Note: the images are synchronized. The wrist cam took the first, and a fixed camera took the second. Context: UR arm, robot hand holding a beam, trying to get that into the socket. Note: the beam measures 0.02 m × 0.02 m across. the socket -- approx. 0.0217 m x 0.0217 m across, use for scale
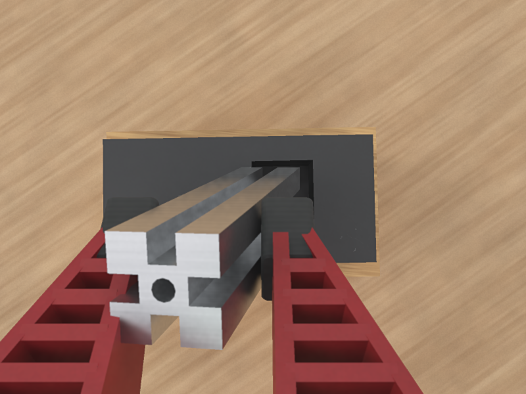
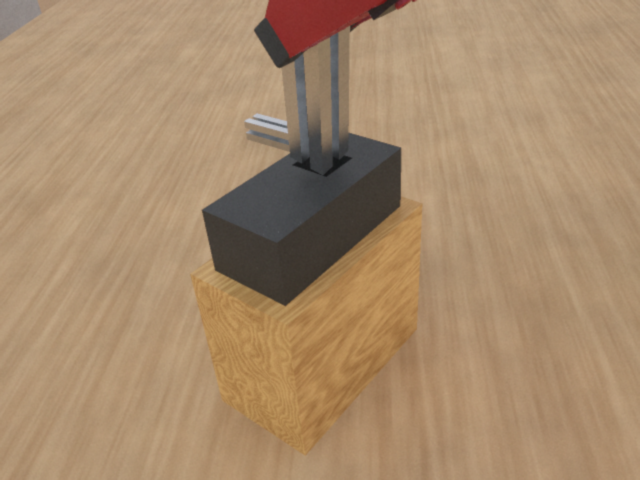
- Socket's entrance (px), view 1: (282, 191)
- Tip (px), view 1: (270, 196)
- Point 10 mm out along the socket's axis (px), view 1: (284, 189)
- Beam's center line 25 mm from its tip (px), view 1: (255, 210)
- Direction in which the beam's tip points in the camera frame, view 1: [0.20, -0.16, 0.97]
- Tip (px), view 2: (319, 153)
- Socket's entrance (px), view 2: (322, 161)
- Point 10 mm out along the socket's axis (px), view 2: (321, 143)
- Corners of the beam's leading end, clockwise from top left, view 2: (290, 157), (316, 133), (348, 150), (322, 175)
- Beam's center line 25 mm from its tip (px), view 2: (317, 114)
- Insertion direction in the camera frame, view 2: [0.07, 0.80, 0.60]
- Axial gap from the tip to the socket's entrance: 7 mm
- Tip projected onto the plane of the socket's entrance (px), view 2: (320, 166)
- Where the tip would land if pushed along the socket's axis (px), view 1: (270, 197)

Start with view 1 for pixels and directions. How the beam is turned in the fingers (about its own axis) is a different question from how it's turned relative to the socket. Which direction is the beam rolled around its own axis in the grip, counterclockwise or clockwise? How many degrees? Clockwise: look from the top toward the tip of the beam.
1.2° counterclockwise

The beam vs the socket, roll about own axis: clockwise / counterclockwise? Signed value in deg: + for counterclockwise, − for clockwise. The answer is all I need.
-1.1

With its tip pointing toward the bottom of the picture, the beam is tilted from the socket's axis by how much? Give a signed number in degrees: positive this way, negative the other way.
-11.8

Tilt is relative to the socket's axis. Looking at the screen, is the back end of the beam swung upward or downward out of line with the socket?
downward

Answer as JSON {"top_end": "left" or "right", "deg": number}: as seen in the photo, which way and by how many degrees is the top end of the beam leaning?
{"top_end": "left", "deg": 11.5}

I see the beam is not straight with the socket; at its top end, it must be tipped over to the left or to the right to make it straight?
It must be tipped to the right.

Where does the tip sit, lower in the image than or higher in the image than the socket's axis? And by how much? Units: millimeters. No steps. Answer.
2 mm lower

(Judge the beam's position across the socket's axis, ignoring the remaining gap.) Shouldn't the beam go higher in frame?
Yes

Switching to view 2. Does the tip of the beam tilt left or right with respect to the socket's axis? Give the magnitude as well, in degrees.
1.3° left

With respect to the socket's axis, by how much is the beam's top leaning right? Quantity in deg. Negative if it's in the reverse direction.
1.3
